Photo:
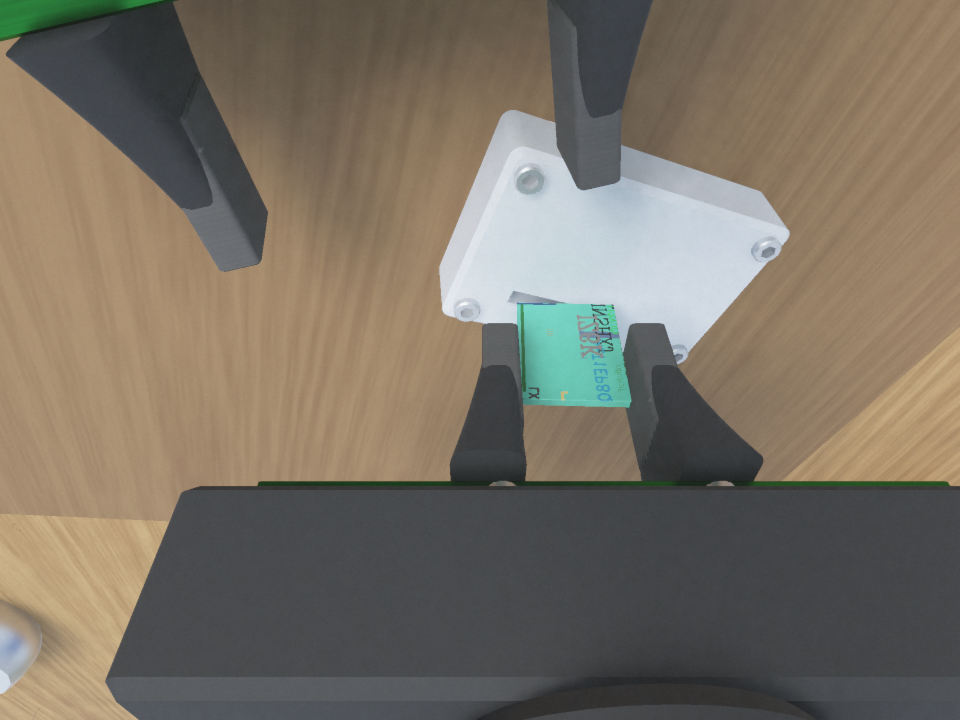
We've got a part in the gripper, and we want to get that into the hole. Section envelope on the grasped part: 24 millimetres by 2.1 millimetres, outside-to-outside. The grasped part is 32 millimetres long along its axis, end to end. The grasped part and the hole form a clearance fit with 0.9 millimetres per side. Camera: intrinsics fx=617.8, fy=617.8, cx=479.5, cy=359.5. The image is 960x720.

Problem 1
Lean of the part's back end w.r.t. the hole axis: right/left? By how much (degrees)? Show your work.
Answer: Leading end at (564, 306)
30 mm back along its center line: (573, 396)
If it were straight, that would be at (589, 399)
The difference has a component of 14.6 px left
At about 4.65 px/mm, that's 14.6 / 4.65 = 3.1 mm
Its back end leans asin(3.1 / 30) = 6° that way, so its leading end points right
Answer: 6 degrees left

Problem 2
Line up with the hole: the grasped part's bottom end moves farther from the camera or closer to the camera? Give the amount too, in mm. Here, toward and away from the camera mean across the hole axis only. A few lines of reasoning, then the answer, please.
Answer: Leading end at (564, 306), hole at (556, 308)
Gap along the axis ≈ 4.0 mm
Pushed straight in, it lands at (561, 295)
Its miss has a component of 10.6 px closer to the camera
Scale that way ≈ 2.79 px/mm
Offset = 10.6 / 2.79 = 3.8 mm
Answer: 3.8 mm farther

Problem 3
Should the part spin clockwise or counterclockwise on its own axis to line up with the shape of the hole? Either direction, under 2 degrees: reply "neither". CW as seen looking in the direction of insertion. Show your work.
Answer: Across its leading end, its midline runs from (516, 305) to (612, 307)
Matched to the hole, that would run from (520, 292) to (607, 319)
So it's rolled about 21° counterclockwise
Answer: clockwise

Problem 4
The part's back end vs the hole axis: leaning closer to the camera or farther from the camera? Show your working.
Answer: If it were straight, the part would be seen about 45° from end-on
It's seen about 41° from end-on
Its back end leans 45 - 41 = 4° closer to the camera, so its leading end points farther from the camera
Answer: closer
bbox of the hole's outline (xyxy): [507, 292, 603, 323]
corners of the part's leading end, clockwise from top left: (517, 302), (613, 304), (612, 310), (516, 308)
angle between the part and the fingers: 2 degrees
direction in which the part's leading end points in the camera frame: [0.03, -0.71, 0.70]
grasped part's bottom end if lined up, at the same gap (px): (559, 318)
